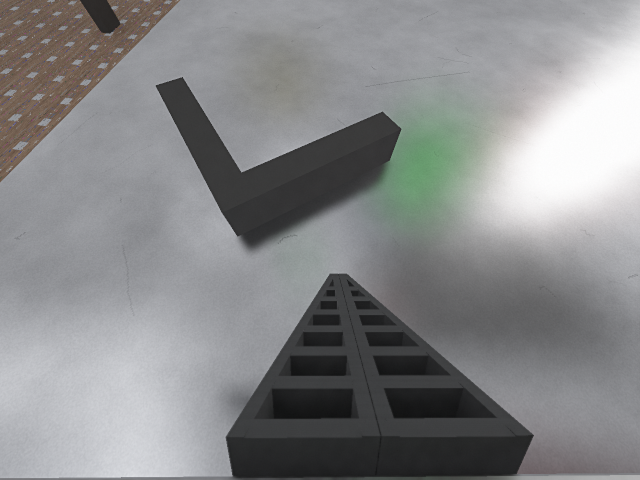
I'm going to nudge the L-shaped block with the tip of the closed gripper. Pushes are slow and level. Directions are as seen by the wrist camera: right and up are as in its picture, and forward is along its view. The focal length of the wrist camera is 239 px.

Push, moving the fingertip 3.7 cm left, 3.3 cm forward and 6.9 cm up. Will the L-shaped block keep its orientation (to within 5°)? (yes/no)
no

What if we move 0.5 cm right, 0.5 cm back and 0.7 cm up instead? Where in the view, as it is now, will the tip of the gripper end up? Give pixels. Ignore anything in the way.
[349, 269]

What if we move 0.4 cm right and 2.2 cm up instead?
[345, 234]
